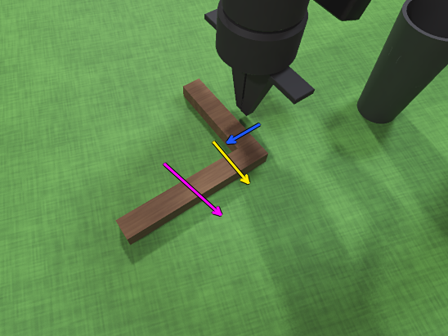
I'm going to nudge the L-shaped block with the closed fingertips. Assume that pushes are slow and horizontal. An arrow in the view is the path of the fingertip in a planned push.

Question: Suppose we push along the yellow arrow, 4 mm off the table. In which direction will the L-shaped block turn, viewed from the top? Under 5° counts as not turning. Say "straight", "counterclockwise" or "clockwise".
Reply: clockwise
